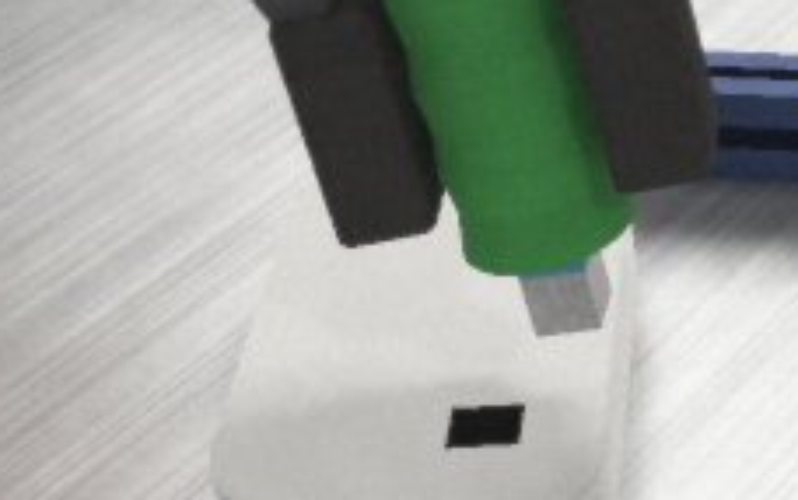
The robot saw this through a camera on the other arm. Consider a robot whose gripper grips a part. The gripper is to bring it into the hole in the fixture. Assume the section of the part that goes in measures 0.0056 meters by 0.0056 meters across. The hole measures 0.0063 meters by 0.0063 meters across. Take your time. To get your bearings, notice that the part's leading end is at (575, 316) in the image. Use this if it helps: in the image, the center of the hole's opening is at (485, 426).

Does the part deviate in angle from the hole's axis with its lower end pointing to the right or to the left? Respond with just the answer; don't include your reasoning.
right

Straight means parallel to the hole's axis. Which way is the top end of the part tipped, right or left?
It's tipped left.

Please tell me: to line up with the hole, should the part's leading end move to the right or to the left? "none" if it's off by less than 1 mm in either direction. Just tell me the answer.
left

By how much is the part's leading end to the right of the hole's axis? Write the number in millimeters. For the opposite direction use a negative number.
8.7

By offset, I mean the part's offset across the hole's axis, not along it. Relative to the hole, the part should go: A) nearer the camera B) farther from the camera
A

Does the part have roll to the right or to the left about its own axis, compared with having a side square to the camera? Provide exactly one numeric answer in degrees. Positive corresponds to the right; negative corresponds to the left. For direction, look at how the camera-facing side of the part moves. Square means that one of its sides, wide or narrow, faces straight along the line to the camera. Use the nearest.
-17.8

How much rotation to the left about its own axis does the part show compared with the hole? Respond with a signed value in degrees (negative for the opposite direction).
5.9

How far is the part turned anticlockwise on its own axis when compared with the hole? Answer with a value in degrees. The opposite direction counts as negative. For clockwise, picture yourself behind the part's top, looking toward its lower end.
-5.9
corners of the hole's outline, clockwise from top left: (452, 408), (525, 403), (519, 444), (444, 448)
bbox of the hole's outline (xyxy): [444, 403, 525, 448]
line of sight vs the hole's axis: 57.9 degrees
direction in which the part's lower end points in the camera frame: [0.24, 0.83, 0.51]
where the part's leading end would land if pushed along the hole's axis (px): (586, 401)
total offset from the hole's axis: 8.8 mm
